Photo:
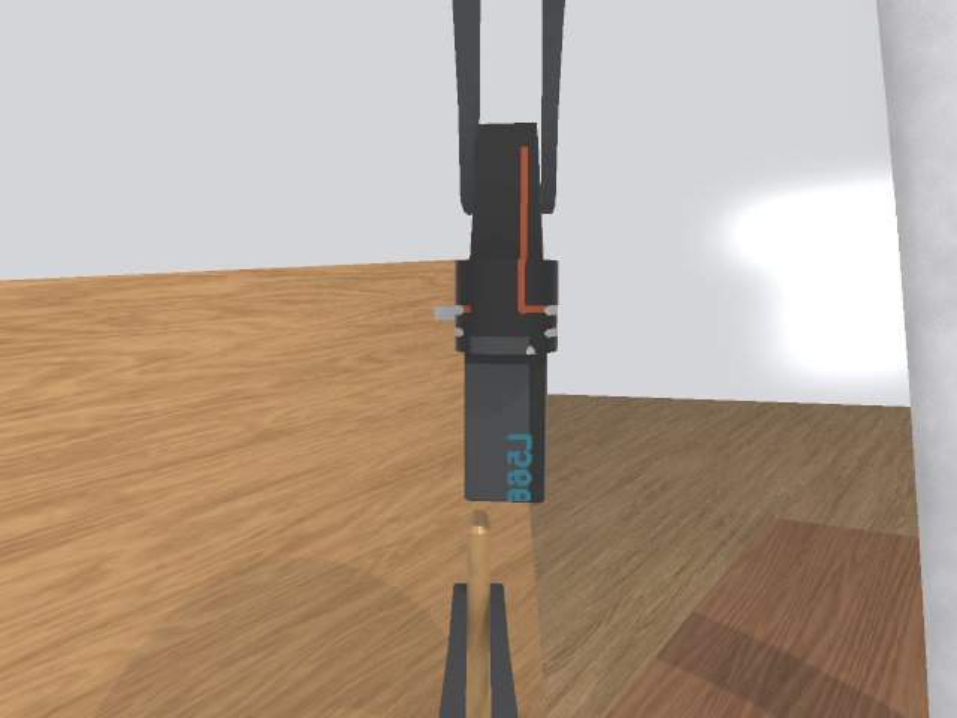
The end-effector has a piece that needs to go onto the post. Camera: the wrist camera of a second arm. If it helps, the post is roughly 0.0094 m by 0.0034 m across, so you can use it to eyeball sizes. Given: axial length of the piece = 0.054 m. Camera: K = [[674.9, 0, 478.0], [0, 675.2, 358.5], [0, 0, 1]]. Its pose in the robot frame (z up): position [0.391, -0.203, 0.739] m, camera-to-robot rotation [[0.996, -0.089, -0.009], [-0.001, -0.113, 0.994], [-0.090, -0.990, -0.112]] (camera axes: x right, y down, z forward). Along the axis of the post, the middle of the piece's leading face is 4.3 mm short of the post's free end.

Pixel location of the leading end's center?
[507, 485]
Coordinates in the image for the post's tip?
[478, 517]
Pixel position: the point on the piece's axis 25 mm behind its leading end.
[508, 326]
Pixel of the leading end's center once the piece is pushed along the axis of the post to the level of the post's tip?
[507, 511]
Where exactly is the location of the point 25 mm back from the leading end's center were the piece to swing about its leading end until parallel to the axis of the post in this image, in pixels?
[508, 326]
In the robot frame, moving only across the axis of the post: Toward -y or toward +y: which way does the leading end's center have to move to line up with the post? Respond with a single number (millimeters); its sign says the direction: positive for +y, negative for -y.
-3.0
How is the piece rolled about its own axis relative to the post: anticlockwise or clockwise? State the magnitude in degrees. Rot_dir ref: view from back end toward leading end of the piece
6° clockwise
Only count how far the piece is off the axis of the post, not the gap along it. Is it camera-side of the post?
No.
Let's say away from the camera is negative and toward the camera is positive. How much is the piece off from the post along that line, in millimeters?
-3.1 mm
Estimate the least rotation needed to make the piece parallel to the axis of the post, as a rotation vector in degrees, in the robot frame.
[0, 0, 0]
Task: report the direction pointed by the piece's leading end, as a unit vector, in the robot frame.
[-0.09, -0.01, -1.00]
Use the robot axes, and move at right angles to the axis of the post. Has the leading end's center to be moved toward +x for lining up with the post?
No
